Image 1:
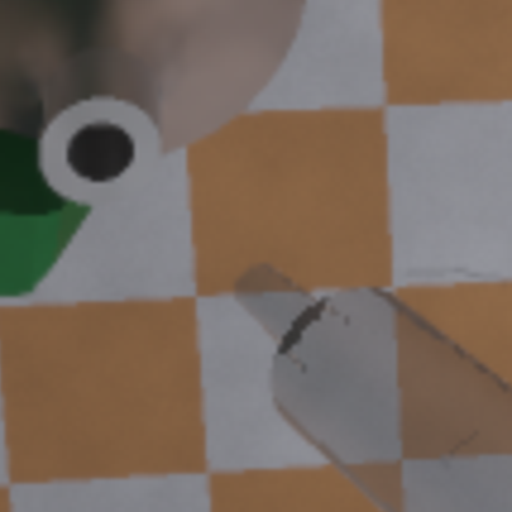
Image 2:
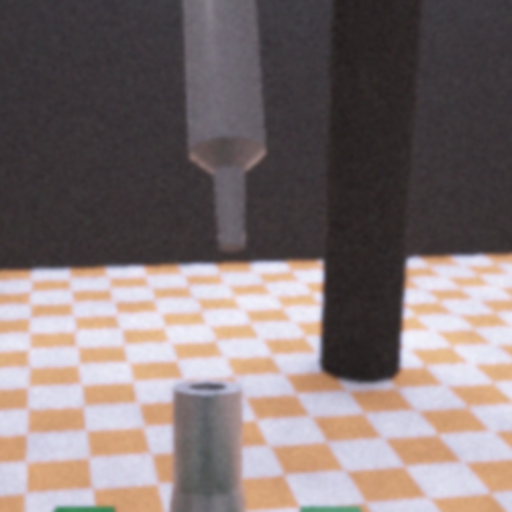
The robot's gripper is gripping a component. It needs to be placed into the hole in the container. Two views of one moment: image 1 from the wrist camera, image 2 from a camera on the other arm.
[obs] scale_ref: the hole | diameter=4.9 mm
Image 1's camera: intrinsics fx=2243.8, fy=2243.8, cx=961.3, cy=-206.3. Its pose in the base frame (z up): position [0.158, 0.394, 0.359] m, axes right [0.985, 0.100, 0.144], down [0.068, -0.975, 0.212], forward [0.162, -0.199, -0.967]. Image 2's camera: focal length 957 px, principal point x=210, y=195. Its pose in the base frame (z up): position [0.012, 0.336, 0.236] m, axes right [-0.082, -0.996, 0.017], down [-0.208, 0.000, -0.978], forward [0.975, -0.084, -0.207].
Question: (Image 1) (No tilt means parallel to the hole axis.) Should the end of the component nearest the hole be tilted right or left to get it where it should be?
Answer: right
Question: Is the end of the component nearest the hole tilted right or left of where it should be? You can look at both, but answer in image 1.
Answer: left
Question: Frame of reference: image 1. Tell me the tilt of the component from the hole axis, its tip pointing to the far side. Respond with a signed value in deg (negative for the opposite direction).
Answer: -1
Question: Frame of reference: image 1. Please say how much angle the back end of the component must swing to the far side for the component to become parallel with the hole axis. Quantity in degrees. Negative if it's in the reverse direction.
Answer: -1
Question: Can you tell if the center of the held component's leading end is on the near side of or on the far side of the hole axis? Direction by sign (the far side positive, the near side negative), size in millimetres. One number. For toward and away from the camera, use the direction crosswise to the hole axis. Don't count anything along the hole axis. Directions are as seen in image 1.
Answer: 5
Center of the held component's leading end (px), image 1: x=256, y=285
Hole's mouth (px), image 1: x=100, y=151
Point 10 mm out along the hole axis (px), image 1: x=99, y=202
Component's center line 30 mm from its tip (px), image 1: x=461, y=459
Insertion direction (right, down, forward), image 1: [-0.34, -0.22, 0.91]
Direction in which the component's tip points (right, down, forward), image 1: [-0.66, -0.21, 0.73]
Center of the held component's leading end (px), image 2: x=232, y=247
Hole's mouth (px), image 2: x=207, y=386
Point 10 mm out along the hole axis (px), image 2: x=207, y=306
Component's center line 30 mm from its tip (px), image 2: x=222, y=52
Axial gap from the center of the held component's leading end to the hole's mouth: 17 mm
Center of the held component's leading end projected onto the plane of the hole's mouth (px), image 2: x=232, y=369
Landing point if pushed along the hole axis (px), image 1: x=245, y=197
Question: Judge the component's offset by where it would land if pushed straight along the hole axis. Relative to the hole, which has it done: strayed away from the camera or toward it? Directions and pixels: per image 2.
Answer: away
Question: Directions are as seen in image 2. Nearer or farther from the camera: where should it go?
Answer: nearer
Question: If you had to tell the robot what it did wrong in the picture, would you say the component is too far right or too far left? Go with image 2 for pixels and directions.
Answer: I'd say it's too far right.
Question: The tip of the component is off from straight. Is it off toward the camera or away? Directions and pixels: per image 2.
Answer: toward
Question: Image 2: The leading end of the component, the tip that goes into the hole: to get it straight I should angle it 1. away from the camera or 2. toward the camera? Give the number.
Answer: 1
